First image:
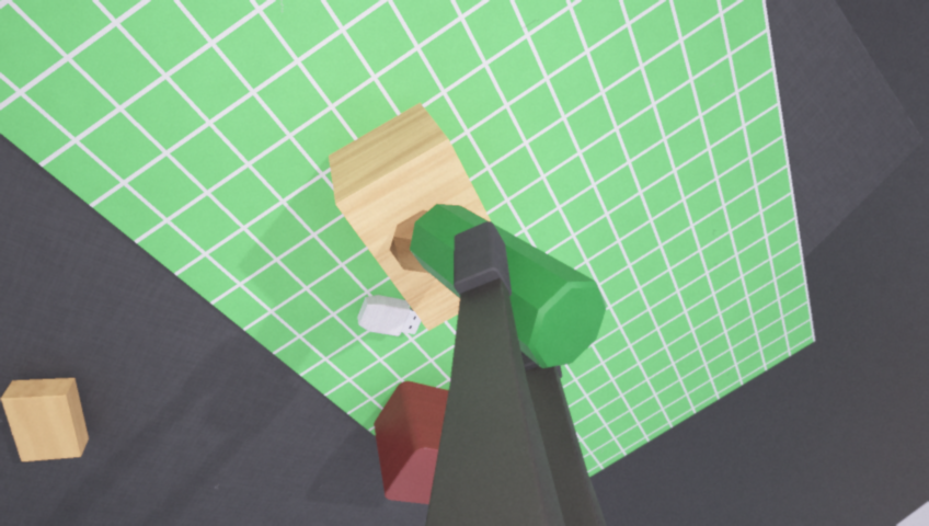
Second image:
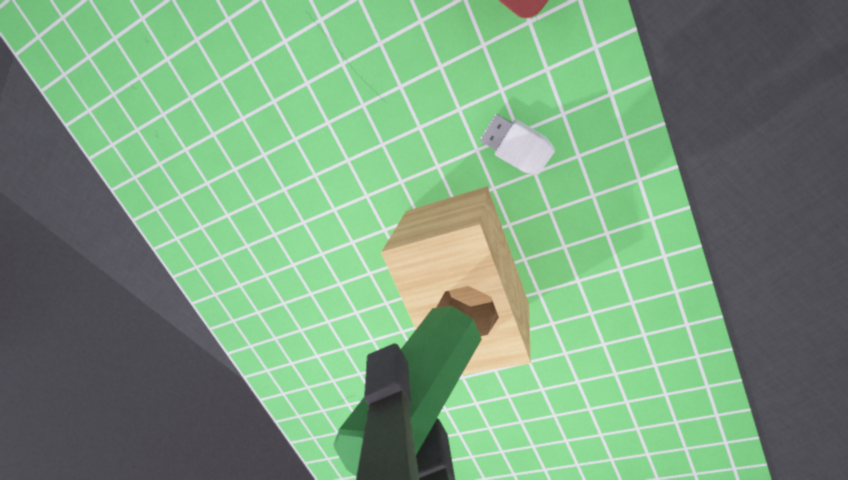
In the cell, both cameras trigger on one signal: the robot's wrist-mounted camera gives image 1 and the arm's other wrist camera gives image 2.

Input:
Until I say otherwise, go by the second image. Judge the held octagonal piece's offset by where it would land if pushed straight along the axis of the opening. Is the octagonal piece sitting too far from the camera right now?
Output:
Yes
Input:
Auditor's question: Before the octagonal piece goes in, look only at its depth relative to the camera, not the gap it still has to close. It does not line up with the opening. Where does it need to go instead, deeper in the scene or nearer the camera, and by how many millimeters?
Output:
Nearer the camera, 5.7 mm
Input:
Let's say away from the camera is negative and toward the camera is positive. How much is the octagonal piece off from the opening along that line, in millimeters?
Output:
-5.7 mm
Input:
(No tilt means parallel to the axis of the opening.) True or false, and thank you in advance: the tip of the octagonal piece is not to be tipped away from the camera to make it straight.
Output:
False
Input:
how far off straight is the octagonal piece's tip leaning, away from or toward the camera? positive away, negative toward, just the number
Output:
-6.8°
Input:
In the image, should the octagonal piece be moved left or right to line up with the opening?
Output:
Right
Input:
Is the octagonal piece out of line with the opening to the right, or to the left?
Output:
left
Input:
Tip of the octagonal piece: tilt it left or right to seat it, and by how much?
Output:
Left by 15.3°
